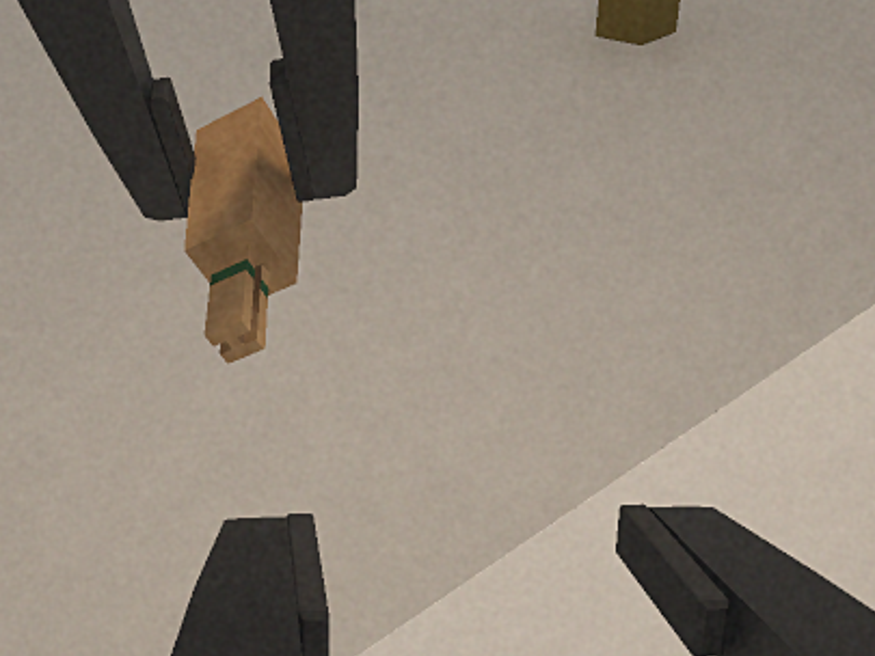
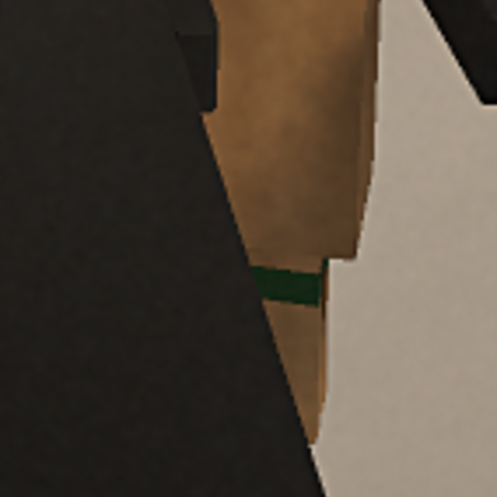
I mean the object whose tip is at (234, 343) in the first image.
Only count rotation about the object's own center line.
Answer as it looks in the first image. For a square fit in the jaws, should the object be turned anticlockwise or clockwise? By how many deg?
19° clockwise
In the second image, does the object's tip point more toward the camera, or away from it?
away
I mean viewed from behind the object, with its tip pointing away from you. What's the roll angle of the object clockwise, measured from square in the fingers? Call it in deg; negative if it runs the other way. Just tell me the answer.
+19
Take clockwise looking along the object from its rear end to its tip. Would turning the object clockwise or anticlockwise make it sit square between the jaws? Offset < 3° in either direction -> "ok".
anticlockwise
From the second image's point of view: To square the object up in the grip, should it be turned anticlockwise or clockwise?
anticlockwise
